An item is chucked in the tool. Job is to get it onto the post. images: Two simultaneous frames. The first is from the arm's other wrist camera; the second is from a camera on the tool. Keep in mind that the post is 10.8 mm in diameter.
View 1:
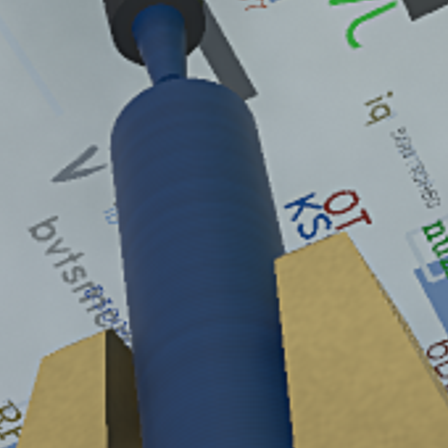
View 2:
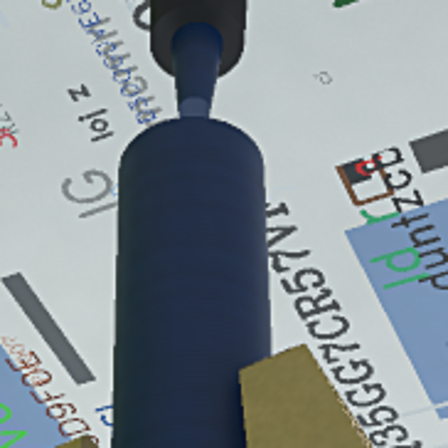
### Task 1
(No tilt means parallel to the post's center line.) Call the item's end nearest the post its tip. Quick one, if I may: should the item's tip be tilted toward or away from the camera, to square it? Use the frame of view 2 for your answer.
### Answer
Away
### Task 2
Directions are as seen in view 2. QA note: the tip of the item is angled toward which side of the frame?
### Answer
Left
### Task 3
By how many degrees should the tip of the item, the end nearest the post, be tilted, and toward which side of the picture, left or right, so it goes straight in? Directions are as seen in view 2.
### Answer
2° to the right
